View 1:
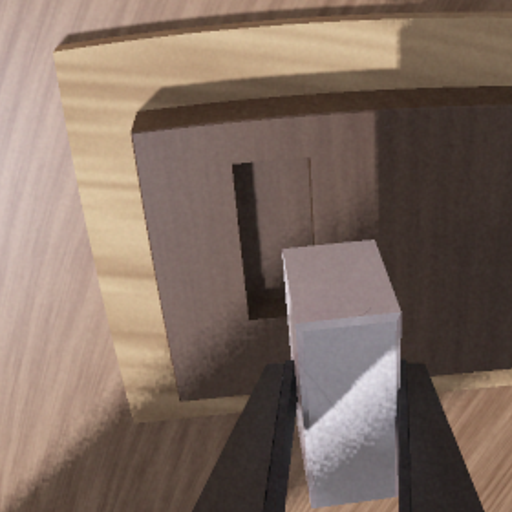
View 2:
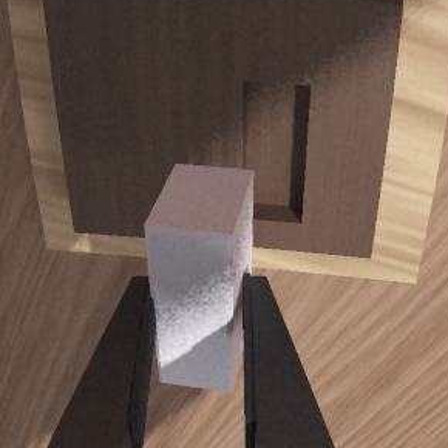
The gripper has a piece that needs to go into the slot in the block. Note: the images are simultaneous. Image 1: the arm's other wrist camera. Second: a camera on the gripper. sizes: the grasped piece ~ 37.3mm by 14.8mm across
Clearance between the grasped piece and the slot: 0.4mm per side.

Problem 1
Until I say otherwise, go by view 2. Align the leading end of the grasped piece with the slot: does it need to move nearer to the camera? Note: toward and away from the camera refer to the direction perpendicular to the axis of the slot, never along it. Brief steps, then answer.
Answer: View 2: leading end at [216, 245], slot at [274, 155]
View 1: leading end at [332, 336], slot at [277, 242]
Let g be the gap along the axis, d the offset away from view 2's camera, and s the offset to the right in view 2
s ≈ -7.2 mm
In view 2 it looks 20.1 mm out along the axis: 0.47 g + 0.88 d + 0.04 s = 20.1
In view 1 it looks 16.9 mm out along the axis: 0.49 g - 0.85 d - 0.19 s = 16.9
Solving: g = 37.3 mm, d = 3.2 mm
=> yes

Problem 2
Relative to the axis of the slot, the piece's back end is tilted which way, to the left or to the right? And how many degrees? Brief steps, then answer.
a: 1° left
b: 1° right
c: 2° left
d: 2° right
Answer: Leading end at [216, 245]
20 mm back along its center line: [194, 309]
If it were straight, that would be at [197, 308]
The difference has a component of 3.2 px to the left
At about 5.55 px/mm, that's 3.2 / 5.55 = 0.6 mm
Its back end leans asin(0.6 / 20) = 2° that way, so its leading end points to the right
=> c

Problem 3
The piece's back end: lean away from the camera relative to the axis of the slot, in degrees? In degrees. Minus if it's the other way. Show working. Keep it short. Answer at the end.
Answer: Leading end at [216, 245]
20 mm back along its center line: [194, 309]
If it were straight, that would be at [197, 308]
The difference has a component of 1.4 px further from the camera
At about 4.15 px/mm, that's 1.4 / 4.15 = 0.3 mm
Its back end leans asin(0.3 / 20) = 1° that way, so its leading end points nearer to the camera
=> 1

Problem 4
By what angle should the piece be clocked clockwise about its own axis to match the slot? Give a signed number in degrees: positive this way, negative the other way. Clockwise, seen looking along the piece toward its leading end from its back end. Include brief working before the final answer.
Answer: Across its leading end, its midline runs from [185, 242] to [248, 248]
Matched to the slot, that would run from [185, 242] to [248, 248]
So it's rolled about 0°
=> 0

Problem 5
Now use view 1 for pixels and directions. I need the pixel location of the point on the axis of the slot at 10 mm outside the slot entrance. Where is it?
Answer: [279, 267]

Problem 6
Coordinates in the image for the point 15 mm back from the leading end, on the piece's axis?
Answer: [345, 390]

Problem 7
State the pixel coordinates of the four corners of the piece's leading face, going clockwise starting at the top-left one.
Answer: [287, 250], [368, 242], [370, 409], [301, 418]

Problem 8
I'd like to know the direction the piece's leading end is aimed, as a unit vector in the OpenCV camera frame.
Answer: [-0.18, -0.65, 0.74]

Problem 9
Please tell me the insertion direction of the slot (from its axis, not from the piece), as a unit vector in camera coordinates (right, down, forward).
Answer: [-0.15, -0.66, 0.74]

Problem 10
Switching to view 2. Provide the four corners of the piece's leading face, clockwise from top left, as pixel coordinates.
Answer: [181, 165], [249, 171], [247, 315], [188, 308]

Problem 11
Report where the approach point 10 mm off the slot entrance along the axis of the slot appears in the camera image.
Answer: [269, 175]

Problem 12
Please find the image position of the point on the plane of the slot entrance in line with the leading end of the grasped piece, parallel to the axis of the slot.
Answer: [242, 159]

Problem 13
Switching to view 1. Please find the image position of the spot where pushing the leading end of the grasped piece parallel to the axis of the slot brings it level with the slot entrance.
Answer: [313, 232]
